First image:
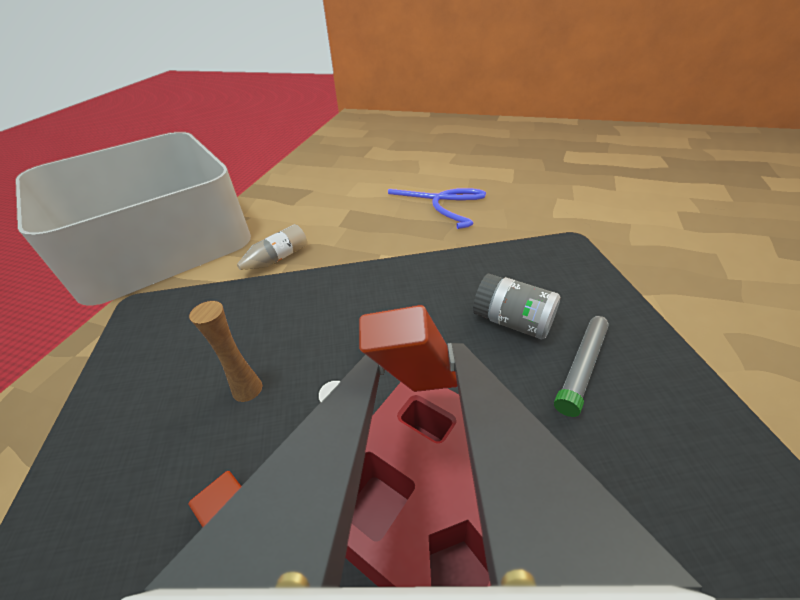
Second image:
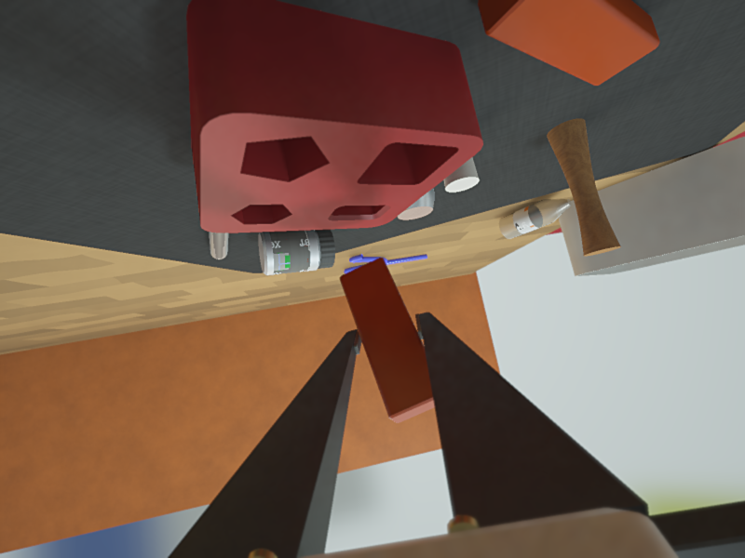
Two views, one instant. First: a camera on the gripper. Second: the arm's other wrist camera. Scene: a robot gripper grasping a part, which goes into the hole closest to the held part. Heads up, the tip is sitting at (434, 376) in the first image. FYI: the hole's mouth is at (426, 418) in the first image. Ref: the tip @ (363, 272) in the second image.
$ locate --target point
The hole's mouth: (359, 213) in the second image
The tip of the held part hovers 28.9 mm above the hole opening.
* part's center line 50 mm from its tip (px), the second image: (400, 361)

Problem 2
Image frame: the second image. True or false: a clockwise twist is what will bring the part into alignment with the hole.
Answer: True

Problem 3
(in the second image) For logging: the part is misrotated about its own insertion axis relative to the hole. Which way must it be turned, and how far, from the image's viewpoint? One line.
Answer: clockwise 35 degrees

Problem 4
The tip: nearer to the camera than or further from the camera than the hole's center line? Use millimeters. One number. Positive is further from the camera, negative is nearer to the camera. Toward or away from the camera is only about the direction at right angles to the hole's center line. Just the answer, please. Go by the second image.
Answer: 6.7

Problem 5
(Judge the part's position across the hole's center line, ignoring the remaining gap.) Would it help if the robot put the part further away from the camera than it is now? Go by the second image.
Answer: No

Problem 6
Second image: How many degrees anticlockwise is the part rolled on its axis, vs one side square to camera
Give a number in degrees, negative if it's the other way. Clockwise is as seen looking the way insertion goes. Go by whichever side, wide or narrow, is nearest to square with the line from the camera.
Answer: 5
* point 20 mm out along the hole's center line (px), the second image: (366, 251)
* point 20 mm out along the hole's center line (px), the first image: (426, 396)
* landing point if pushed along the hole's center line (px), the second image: (353, 218)

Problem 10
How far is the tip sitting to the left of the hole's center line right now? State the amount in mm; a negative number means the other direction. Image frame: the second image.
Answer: 3.3

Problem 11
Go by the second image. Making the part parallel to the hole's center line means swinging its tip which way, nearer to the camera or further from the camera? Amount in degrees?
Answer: nearer, 25 degrees

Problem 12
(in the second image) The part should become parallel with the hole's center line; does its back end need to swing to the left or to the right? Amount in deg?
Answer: left, 10 degrees

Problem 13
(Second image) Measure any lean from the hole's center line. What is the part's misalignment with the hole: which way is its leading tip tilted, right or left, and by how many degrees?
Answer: Left, 10 degrees
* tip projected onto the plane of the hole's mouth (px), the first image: (433, 407)
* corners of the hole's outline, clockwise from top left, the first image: (414, 396), (454, 419), (439, 441), (398, 416)
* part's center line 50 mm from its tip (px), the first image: (408, 346)

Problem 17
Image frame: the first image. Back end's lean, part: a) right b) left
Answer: b

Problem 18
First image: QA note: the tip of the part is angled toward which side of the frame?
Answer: Right
